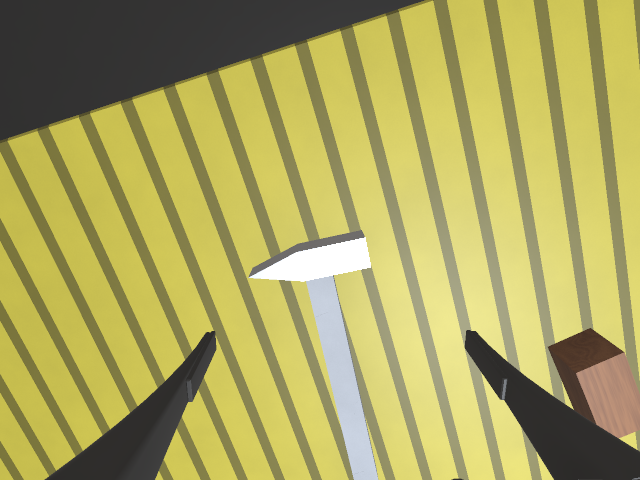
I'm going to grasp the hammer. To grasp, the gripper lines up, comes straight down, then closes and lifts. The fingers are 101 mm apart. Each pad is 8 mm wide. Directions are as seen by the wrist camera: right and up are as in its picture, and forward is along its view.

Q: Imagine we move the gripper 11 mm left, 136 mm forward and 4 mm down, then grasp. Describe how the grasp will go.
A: It's held firmly, and lifts cleanly.

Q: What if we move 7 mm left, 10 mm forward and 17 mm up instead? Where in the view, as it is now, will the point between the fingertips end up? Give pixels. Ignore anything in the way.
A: (324, 292)

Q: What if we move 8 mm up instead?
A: (340, 319)

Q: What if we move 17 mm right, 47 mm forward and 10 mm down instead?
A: (368, 337)

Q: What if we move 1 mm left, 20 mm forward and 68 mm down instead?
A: (335, 478)

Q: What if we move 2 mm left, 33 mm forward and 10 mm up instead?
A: (332, 302)

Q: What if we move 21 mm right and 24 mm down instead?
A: (392, 398)

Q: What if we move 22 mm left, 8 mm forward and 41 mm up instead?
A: (288, 238)

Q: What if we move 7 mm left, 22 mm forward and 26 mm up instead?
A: (322, 270)
